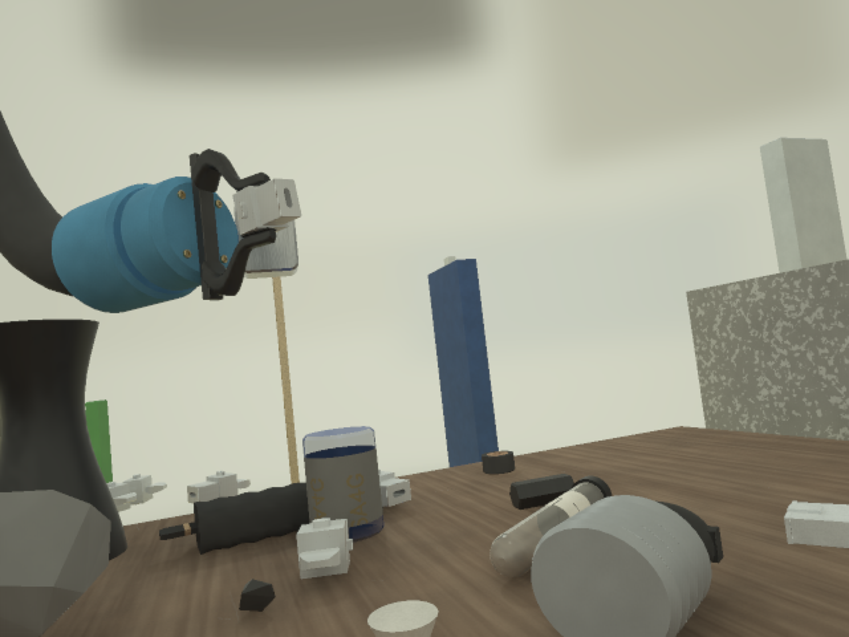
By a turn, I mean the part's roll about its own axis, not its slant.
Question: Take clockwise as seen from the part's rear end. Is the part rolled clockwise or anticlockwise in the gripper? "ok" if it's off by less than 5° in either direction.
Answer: Clockwise

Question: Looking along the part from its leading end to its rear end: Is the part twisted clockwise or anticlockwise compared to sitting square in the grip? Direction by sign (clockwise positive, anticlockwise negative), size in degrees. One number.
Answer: -7.0
